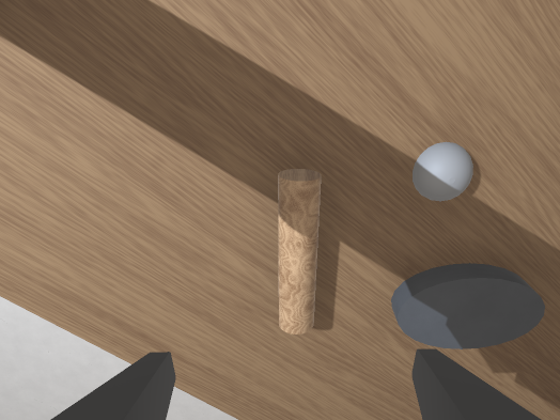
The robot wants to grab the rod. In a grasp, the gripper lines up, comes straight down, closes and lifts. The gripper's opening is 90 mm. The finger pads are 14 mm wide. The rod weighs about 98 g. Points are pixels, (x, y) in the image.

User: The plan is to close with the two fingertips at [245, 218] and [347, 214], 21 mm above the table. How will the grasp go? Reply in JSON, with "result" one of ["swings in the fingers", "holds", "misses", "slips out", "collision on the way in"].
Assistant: {"result": "holds"}
